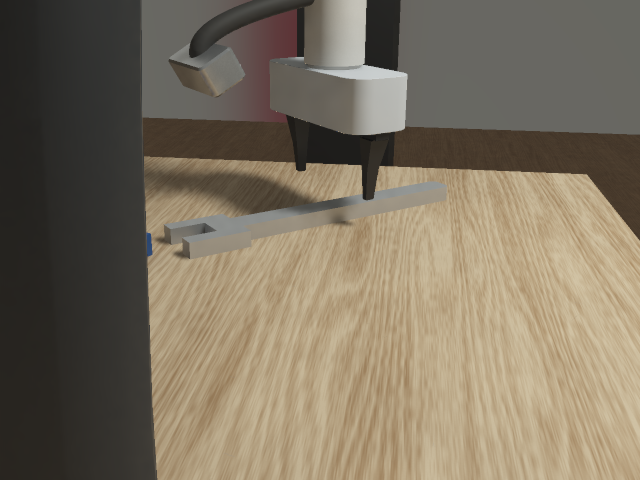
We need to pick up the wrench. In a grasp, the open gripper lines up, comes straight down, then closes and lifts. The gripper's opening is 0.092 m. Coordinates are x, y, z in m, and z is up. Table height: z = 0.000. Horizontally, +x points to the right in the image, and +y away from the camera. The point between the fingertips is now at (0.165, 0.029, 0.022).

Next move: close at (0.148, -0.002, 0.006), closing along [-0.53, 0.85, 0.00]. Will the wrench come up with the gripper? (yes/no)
yes
